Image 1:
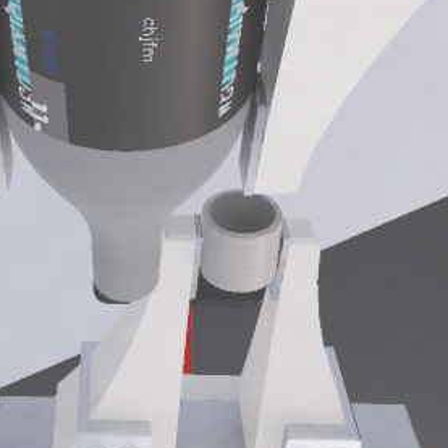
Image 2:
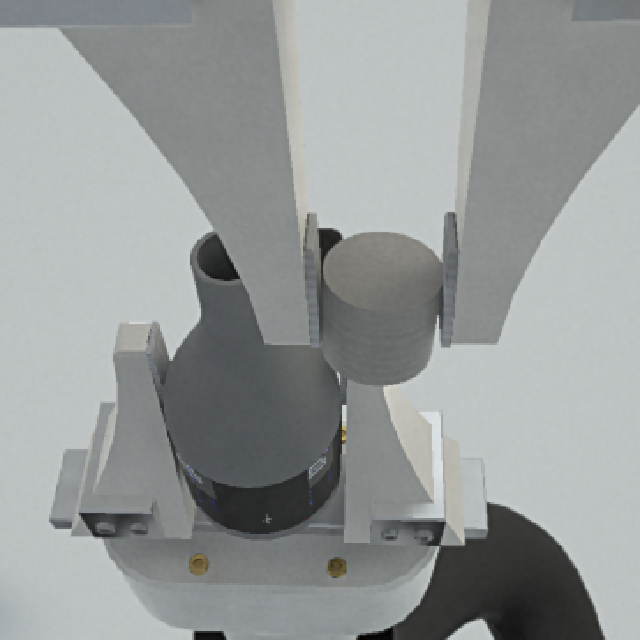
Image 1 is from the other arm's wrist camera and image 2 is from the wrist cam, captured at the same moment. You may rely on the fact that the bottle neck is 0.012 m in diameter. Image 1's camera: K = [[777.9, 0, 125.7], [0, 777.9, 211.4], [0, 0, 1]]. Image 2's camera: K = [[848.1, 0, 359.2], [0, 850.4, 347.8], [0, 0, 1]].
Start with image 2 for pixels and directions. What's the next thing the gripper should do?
Swing the held cap's back end 2 degrees left and 10 degrees to the near side, pivoting on its leading end. Move the held cap 21.0 mm left and 19.2 mm to the far side. Then slide it straight on.
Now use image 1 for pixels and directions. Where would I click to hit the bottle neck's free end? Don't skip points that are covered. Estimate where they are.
(126, 275)
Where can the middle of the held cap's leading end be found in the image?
(242, 212)
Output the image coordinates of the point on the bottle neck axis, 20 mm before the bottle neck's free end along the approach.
(126, 336)
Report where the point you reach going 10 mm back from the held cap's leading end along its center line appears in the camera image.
(238, 250)
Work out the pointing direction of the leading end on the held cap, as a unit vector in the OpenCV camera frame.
[-0.02, -0.79, -0.61]
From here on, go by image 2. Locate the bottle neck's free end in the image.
(228, 255)
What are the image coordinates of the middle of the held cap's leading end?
(376, 345)
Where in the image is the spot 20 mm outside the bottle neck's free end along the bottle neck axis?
(213, 160)
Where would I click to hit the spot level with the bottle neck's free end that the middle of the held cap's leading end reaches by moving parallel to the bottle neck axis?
(376, 350)
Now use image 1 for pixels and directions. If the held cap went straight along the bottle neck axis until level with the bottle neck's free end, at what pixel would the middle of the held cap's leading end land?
(242, 207)
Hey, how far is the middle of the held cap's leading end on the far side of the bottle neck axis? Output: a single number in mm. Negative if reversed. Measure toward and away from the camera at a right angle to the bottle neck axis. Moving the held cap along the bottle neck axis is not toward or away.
19.5
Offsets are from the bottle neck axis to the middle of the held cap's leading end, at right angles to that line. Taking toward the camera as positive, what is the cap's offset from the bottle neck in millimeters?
-19.5 mm
